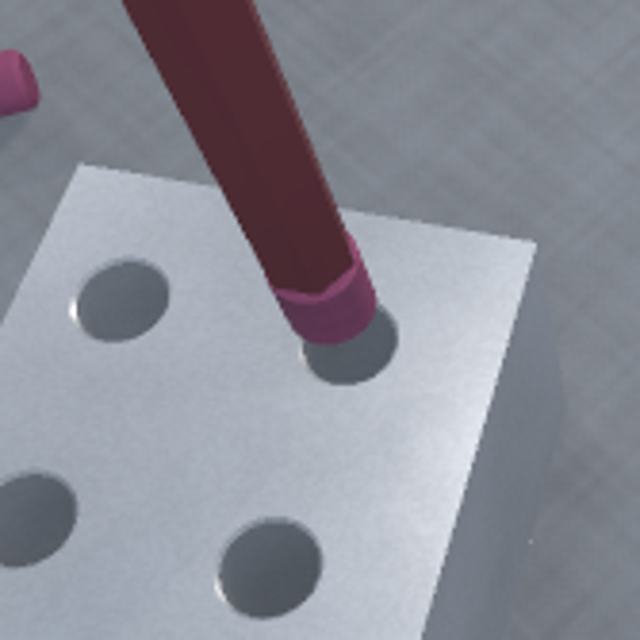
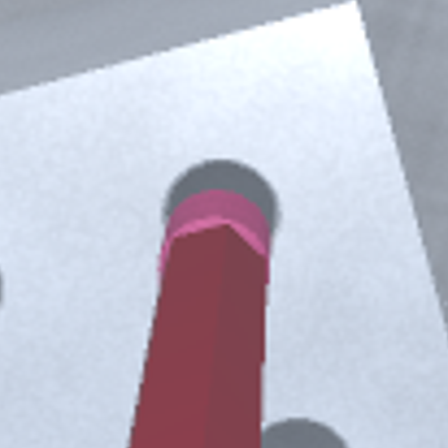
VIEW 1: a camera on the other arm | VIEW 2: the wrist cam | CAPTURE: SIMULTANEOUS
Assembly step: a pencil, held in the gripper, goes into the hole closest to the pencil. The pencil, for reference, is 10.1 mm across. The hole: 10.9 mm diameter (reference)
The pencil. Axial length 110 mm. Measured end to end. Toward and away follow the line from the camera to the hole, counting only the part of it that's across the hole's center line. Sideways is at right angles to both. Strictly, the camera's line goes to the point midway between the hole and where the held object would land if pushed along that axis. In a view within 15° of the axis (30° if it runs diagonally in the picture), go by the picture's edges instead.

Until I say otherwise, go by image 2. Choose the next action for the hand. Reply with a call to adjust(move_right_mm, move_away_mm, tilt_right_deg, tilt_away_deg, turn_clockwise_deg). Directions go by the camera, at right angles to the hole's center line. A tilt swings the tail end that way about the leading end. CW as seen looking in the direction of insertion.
adjust(0.1, 0.0, 0, 0, 0)
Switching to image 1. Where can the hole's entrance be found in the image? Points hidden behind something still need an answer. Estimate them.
(348, 340)
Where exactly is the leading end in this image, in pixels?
(333, 309)
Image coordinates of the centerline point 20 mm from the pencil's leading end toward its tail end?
(286, 207)
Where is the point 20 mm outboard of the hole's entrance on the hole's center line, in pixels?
(305, 246)
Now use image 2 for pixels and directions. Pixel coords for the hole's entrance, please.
(221, 216)
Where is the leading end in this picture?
(217, 237)
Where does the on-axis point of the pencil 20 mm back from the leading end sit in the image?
(209, 308)
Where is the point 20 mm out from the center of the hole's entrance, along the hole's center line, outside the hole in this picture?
(214, 281)
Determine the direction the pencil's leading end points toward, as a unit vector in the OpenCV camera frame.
[-0.02, -0.24, 0.97]
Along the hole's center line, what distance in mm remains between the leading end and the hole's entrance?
7.1 mm
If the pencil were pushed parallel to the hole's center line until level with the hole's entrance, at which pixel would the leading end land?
(220, 216)
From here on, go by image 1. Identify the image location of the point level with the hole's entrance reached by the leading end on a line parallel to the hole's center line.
(347, 340)
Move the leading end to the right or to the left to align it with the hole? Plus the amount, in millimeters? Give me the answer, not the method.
0.1 mm right
